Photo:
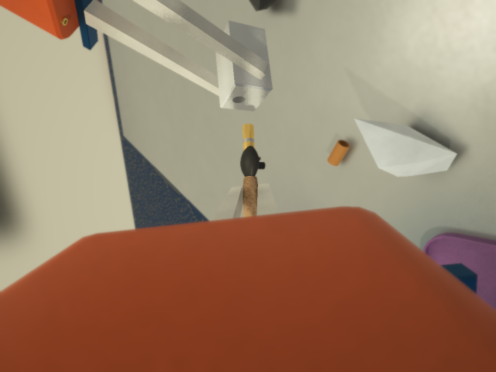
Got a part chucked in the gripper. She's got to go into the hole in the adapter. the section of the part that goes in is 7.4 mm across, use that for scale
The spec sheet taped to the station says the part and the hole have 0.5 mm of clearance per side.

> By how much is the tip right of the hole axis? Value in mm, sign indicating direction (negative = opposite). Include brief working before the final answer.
Tip at (248, 125), hole at (238, 99)
Gap along the axis ≈ 18.0 mm
Pushed straight in, it lands at (245, 101)
Its miss has a component of 6.5 px right
Scale that way ≈ 1.52 px/mm
Offset = 6.5 / 1.52 = 4.3 mm
Answer: 4.3

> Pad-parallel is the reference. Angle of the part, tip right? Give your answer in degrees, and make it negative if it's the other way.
3

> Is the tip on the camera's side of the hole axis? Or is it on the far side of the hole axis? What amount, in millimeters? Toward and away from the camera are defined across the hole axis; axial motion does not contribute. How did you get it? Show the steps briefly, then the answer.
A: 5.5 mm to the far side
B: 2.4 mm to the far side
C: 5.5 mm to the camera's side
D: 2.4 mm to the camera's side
Tip at (248, 125), hole at (238, 99)
Gap along the axis ≈ 18.0 mm
Pushed straight in, it lands at (245, 101)
Its miss has a component of 1.9 px away from the camera
Scale that way ≈ 0.79 px/mm
Offset = 1.9 / 0.79 = 2.4 mm
Answer: B

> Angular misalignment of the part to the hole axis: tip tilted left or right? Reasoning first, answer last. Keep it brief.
Tip at (248, 125)
50 mm back along its center line: (251, 201)
If it were straight, that would be at (256, 201)
The difference has a component of 4.8 px left
At about 1.64 px/mm, that's 4.8 / 1.64 = 2.9 mm
Its rear end leans asin(2.9 / 50) = 3° that way, so its tip points right
Answer: Right
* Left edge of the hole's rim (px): (232, 100)
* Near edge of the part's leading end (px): (247, 123)
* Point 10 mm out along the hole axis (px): (240, 113)
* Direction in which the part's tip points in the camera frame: [-0.04, -0.97, 0.23]
